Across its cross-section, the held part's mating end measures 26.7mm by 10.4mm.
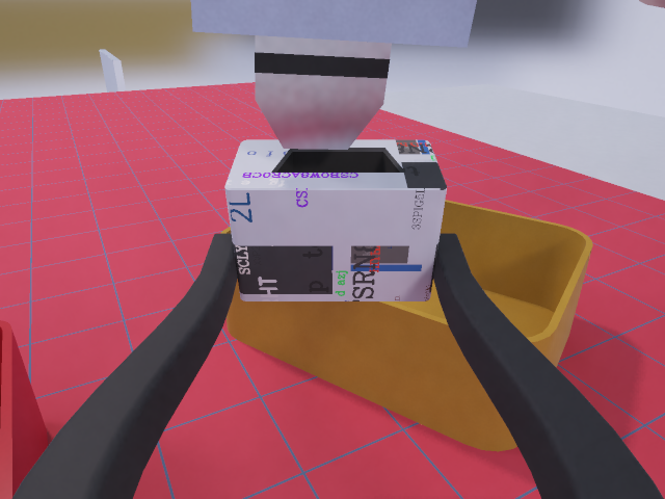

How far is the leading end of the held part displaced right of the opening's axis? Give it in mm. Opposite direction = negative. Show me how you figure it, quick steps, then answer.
Leading end at [314, 144], opening at [338, 159]
Gap along the axis ≈ 5.3 mm
Pushed straight in, it lands at [314, 165]
Its miss has a component of 23.5 px left
Scale that way ≈ 4.26 px/mm
Offset = 23.5 / 4.26 = 5.5 mm
=> -5.5
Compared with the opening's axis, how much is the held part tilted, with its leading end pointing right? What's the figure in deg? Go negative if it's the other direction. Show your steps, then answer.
Leading end at [314, 144]
20 mm back along its center line: [320, 51]
If it were straight, that would be at [312, 52]
The difference has a component of 8.0 px right
At about 4.91 px/mm, that's 8.0 / 4.91 = 1.6 mm
Its rear end leans asin(1.6 / 20) = 5° that way, so its leading end points left
=> -5
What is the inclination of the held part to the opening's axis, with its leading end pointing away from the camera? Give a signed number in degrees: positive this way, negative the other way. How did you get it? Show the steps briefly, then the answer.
Leading end at [314, 144]
20 mm back along its center line: [320, 51]
If it were straight, that would be at [312, 52]
The difference has a component of 1.6 px farther from the camera
At about 1.29 px/mm, that's 1.6 / 1.29 = 1.2 mm
Its rear end leans asin(1.2 / 20) = 3° that way, so its leading end points closer to the camera
=> -3
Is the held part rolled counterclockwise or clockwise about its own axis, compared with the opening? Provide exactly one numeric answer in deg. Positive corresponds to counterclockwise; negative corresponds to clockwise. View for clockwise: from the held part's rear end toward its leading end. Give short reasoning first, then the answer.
Across its leading end, its midline runs from [283, 144] to [344, 145]
Matched to the opening, that would run from [283, 142] to [345, 147]
So it's rolled about 9° counterclockwise
=> 9
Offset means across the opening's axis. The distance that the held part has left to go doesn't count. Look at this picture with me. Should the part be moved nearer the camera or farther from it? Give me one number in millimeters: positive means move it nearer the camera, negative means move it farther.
-3.3 mm
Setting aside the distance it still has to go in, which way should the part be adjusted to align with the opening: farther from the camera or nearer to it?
Farther
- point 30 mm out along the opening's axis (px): [339, 23]
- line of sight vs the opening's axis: 65°
